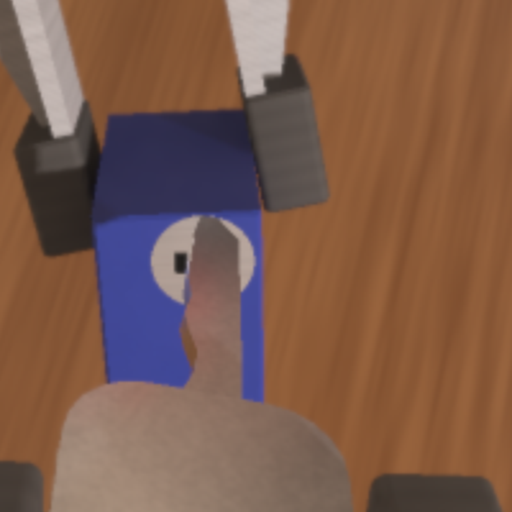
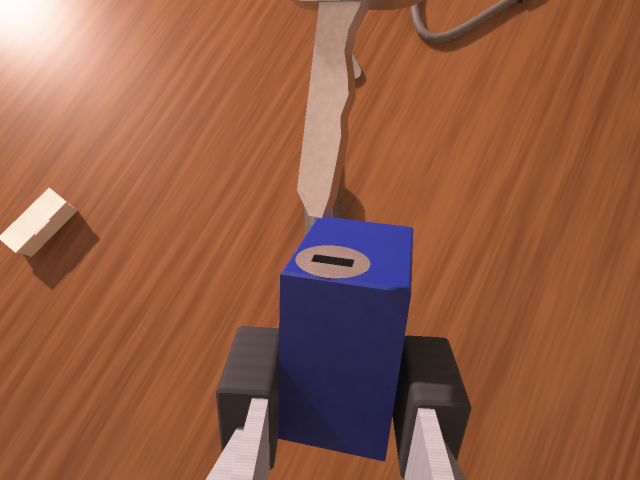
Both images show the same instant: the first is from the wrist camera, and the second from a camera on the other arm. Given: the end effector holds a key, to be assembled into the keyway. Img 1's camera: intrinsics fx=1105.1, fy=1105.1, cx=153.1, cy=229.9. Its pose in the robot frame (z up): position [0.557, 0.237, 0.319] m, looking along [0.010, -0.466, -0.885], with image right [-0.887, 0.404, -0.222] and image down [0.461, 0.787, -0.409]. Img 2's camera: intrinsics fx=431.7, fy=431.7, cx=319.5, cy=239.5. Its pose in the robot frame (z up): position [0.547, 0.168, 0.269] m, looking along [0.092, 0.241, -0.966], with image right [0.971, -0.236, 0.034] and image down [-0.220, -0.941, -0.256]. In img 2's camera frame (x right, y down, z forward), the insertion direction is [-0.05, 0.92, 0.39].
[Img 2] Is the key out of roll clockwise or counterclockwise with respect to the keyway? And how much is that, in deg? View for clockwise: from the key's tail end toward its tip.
clockwise, 15°

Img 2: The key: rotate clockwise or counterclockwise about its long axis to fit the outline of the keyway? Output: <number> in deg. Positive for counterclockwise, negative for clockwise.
15

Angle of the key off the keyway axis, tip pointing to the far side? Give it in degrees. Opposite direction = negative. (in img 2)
-11

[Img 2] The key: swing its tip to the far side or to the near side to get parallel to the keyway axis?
far side

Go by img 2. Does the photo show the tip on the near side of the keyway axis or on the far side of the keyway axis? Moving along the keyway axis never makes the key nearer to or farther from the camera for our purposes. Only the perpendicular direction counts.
near side

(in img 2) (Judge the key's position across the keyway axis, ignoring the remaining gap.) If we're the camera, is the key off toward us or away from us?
toward us
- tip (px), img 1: [207, 225]
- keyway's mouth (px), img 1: [202, 262]
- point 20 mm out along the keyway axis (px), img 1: [206, 354]
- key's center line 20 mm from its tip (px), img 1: [204, 359]
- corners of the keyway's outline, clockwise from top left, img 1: [173, 252], [231, 250], [231, 271], [174, 274]
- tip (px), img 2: [319, 216]
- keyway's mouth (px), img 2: [332, 260]
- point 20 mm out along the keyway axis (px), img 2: [341, 137]
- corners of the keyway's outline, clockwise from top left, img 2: [314, 254], [354, 259], [352, 267], [310, 261]
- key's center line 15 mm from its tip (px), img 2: [334, 98]
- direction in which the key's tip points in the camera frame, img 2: [-0.13, 0.97, 0.21]
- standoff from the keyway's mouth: 11.3 mm
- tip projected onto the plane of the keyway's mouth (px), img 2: [315, 290]
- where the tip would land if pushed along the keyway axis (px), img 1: [205, 182]

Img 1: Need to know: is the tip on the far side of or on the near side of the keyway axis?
near side

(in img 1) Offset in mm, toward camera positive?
10.4 mm
